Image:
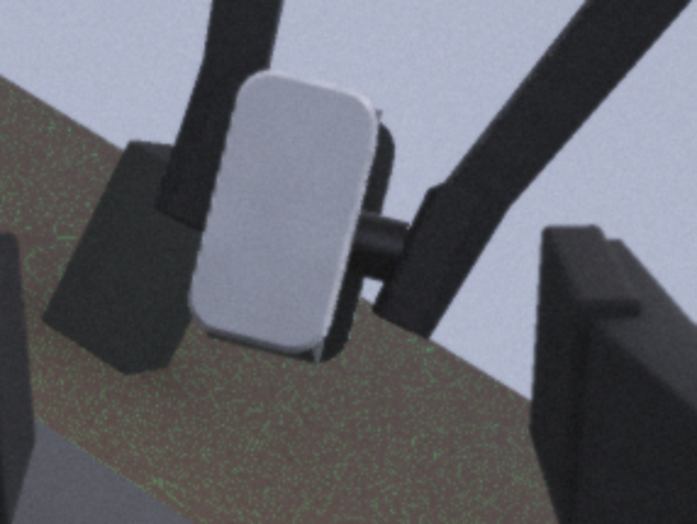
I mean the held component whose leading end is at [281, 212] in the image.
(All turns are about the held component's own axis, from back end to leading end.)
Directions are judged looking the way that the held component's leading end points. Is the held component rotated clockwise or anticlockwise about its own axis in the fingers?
clockwise

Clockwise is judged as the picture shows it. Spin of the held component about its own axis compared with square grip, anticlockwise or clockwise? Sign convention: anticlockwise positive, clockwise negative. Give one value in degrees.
11

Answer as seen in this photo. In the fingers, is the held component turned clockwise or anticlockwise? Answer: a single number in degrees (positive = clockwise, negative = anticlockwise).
-11
